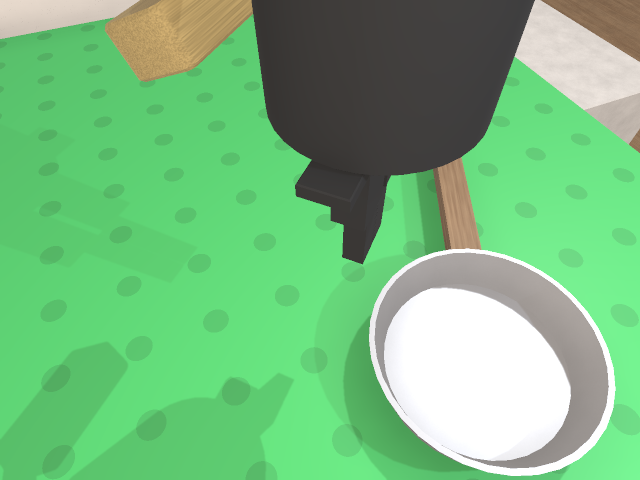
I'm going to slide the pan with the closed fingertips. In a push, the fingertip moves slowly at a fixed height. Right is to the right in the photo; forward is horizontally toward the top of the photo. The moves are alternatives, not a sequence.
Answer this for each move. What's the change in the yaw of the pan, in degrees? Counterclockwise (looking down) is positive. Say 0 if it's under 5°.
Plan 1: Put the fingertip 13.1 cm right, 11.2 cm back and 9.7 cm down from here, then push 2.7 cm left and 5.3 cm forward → 0
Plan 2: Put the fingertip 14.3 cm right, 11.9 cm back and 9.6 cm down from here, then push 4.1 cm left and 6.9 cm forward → 0
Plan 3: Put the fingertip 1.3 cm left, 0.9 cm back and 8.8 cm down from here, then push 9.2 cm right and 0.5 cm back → 0
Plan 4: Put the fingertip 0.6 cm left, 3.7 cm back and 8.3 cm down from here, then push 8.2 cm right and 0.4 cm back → 19
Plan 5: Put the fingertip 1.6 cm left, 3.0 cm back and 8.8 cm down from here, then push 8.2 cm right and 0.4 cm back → 9
